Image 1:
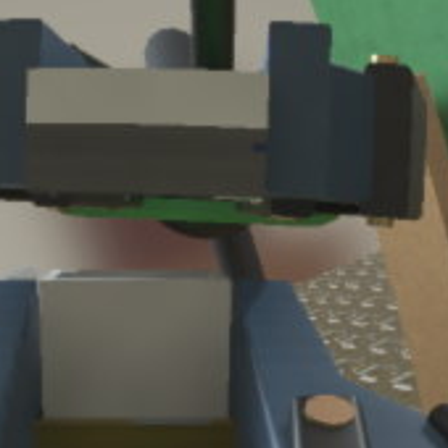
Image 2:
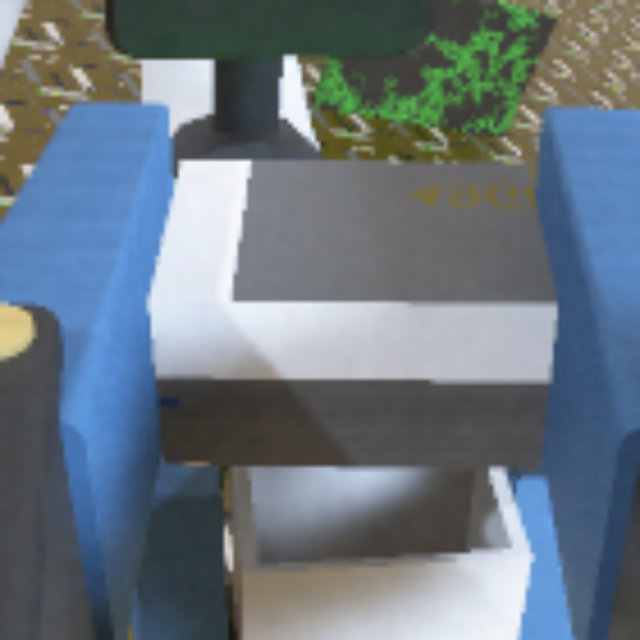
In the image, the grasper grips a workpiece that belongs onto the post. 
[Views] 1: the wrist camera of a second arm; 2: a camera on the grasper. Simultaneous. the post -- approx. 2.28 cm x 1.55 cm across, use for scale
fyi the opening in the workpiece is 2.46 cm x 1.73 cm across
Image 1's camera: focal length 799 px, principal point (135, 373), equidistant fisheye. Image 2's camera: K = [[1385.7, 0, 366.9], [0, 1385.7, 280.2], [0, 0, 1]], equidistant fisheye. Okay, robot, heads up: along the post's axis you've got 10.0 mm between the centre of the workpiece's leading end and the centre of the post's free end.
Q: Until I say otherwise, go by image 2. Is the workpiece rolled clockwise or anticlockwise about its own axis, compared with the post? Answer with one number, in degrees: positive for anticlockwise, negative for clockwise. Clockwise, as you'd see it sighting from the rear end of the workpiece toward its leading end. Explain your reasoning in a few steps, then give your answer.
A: Across its leading end, its midline runs from (178, 384) to (526, 387)
Matched to the post, that would run from (177, 398) to (522, 374)
So it's rolled about 8° clockwise
Answer: -8

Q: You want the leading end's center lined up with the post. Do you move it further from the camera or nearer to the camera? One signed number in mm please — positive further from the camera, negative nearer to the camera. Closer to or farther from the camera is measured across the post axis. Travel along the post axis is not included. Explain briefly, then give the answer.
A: Image 2: leading end at (352, 386), post at (375, 499)
Image 1: leading end at (151, 197), post at (135, 274)
Let g be the gap along the axis, d the offset away from image 2's camera, and s the offset to the right in image 2
s ≈ -2.4 mm
In image 2 it looks 8.7 mm out along the axis: 0.75 g + 0.66 d + 0.01 s = 8.7
In image 1 it looks 9.8 mm out along the axis: 1.0 g - 0.08 d + 0.01 s = 9.8
Solving: g = 10.0 mm, d = 1.9 mm
Answer: -1.9

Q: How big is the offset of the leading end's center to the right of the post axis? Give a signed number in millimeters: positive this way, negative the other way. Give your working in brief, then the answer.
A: Leading end at (352, 386), post at (375, 499)
Gap along the axis ≈ 10.0 mm
Pushed straight on, it lands at (347, 483)
Its miss has a component of 29.2 px to the left
Scale that way ≈ 12.15 px/mm
Offset = 29.2 / 12.15 = 2.4 mm
Answer: -2.4

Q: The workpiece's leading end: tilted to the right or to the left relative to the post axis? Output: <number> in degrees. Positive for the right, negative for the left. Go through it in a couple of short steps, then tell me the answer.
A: Leading end at (352, 386)
10 mm back along its center line: (353, 279)
If it were straight, that would be at (358, 279)
The difference has a component of 4.8 px to the left
At about 13.43 px/mm, that's 4.8 / 13.43 = 0.4 mm
Its rear end leans asin(0.4 / 10) = 2° that way, so its leading end points to the right
Answer: 2
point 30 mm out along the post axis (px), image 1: (135, 45)
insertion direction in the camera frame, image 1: [0.00, 0.98, 0.21]
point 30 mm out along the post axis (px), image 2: (398, 174)
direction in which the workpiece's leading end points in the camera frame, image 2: [-0.01, 0.84, 0.54]
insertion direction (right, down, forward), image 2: [-0.05, 0.84, 0.54]
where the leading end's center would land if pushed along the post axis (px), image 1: (151, 276)
